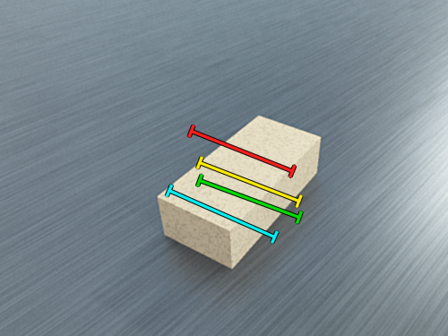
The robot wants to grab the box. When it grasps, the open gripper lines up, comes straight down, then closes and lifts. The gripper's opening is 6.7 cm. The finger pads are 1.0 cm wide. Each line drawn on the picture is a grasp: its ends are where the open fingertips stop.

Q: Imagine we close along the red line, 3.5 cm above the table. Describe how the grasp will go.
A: The fingers miss it, and close on air.
